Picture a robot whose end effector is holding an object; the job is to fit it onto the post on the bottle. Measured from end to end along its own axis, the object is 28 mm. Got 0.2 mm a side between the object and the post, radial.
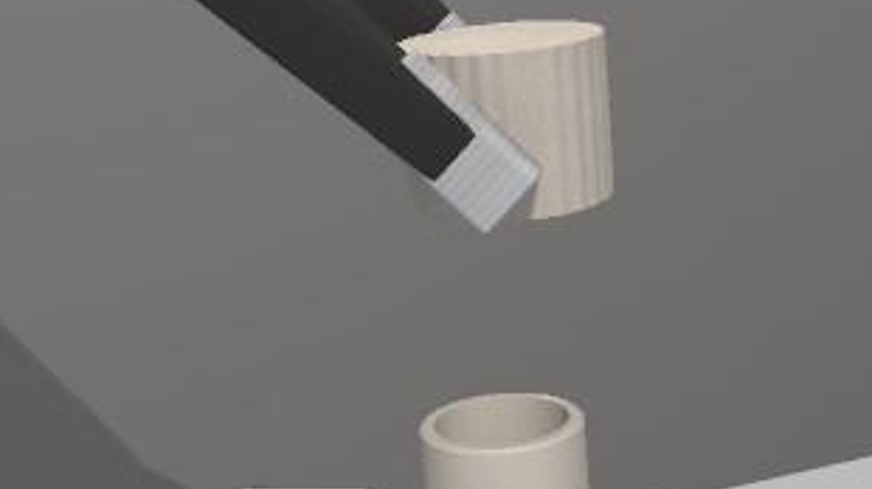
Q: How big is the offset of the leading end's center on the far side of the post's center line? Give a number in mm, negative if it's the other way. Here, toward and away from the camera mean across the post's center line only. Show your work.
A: Leading end at (512, 197), post at (501, 420)
Gap along the axis ≈ 38.4 mm
Pushed straight on, it lands at (527, 397)
Its miss has a component of 20.9 px away from the camera
Scale that way ≈ 1.84 px/mm
Offset = 20.9 / 1.84 = 11.4 mm
Final answer: 11.4

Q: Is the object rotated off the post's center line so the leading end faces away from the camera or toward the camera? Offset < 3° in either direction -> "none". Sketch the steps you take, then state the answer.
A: If it were straight, the object would be seen about 77° from end-on
It's seen about 77° from end-on
Its back end leans 77 - 77 = 0°
Final answer: none
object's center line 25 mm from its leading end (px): (500, 55)
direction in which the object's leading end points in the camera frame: [0.08, 0.91, 0.41]
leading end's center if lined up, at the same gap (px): (483, 214)
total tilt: 1°
